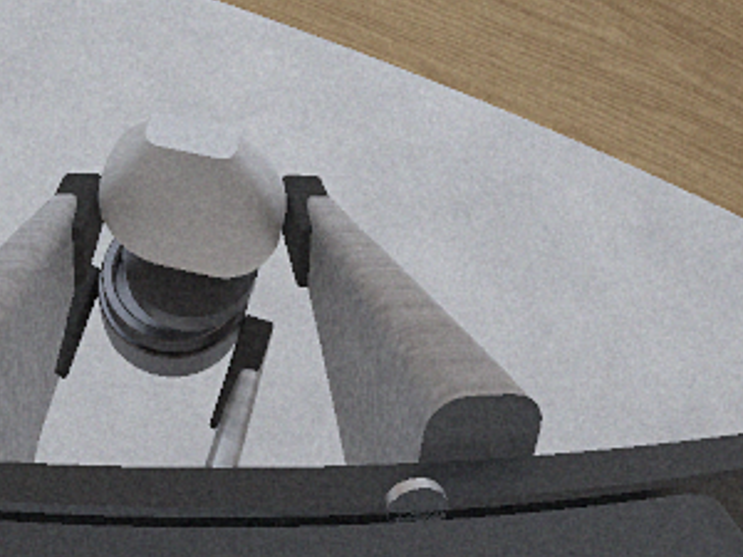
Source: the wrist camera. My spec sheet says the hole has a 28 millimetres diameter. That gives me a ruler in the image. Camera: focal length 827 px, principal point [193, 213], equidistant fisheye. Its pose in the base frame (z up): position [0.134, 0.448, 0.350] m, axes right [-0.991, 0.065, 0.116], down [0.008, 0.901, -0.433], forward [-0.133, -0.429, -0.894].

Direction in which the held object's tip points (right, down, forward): [0.00, 0.45, 0.90]
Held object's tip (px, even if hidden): [191, 270]

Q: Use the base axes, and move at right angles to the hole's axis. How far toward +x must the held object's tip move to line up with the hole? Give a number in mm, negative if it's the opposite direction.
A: 2.9

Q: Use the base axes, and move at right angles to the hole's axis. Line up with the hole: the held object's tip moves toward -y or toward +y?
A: -y

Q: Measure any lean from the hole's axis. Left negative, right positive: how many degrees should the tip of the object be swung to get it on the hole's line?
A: -2°

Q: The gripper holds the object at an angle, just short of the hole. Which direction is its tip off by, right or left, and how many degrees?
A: Right, 2 degrees

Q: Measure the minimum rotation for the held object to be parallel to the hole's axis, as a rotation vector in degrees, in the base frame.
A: [1, -2, 0]
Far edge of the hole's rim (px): [178, 219]
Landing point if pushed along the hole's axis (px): [189, 298]

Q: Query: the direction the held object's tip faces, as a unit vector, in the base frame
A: [-0.11, 0.02, -0.99]

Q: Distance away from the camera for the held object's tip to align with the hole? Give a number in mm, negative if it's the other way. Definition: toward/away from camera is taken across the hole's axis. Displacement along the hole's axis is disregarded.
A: 6.4

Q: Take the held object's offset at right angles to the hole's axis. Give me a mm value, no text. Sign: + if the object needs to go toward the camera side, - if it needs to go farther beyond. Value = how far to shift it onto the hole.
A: -6.4
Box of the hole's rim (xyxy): [114, 219, 234, 328]
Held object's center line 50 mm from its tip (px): [192, 148]
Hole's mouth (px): [174, 272]

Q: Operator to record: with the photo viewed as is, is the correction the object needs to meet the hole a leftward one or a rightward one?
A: Leftward

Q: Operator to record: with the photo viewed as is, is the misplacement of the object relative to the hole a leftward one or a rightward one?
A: Rightward
